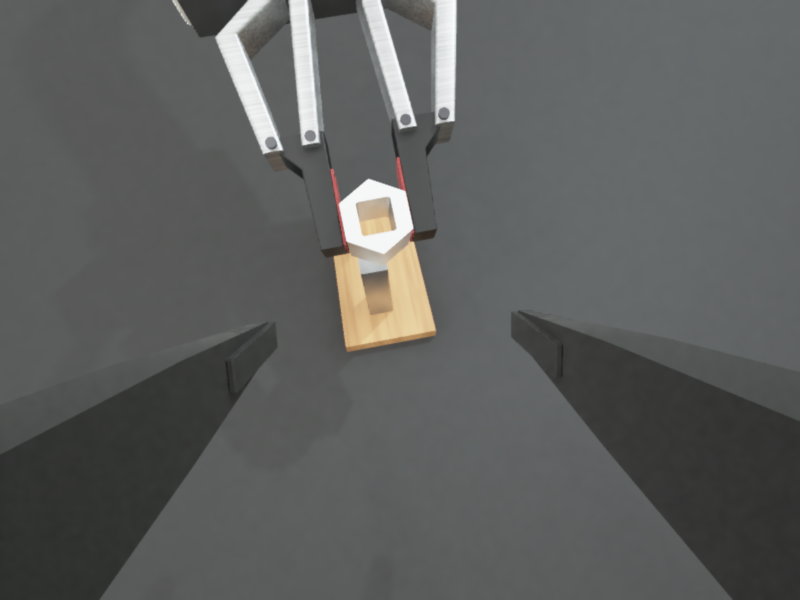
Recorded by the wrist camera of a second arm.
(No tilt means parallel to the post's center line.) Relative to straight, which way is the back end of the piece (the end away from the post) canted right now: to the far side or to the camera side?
Camera side
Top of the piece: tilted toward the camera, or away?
Toward
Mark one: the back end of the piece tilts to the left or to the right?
right
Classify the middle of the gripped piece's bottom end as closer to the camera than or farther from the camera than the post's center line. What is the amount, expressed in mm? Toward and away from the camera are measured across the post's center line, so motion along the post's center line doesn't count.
0.1 mm farther
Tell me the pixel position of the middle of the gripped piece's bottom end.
(376, 234)
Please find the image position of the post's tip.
(372, 260)
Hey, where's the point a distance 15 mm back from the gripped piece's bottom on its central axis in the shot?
(376, 224)
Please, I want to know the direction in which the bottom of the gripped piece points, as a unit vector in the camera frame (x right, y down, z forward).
[-0.05, 0.10, 0.99]
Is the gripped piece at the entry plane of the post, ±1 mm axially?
no
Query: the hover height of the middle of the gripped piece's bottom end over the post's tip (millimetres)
18.3
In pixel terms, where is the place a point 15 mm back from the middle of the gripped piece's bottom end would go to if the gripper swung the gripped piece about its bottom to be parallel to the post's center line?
(372, 210)
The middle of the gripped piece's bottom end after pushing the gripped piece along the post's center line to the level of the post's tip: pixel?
(380, 259)
